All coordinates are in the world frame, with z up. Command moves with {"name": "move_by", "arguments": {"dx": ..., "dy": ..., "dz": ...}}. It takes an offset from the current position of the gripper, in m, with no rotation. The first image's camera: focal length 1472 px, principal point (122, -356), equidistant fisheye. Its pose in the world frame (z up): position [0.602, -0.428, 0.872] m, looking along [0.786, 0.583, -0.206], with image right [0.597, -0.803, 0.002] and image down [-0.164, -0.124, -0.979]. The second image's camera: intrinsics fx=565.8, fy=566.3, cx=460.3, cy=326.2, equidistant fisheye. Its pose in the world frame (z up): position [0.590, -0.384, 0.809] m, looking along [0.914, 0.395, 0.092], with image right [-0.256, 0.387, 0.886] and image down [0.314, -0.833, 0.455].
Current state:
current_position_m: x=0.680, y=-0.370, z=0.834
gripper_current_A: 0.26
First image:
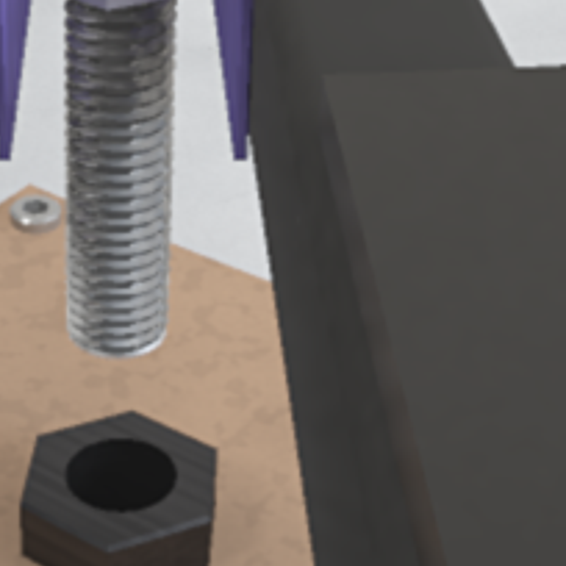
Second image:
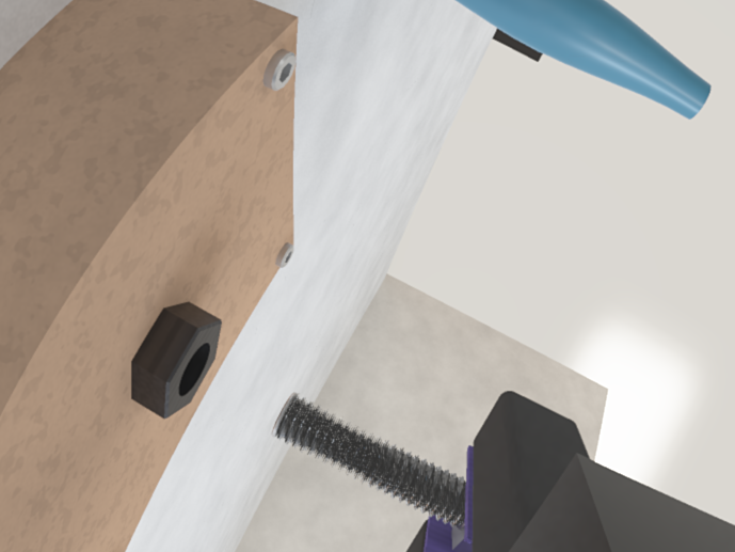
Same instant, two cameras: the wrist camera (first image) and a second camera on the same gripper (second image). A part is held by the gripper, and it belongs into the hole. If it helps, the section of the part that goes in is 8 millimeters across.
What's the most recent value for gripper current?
0.26 A

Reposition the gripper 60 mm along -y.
{"name": "move_by", "arguments": {"dx": 0.000, "dy": -0.060, "dz": 0.000}}

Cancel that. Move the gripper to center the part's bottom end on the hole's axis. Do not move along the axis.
{"name": "move_by", "arguments": {"dx": 0.000, "dy": -0.001, "dz": 0.000}}
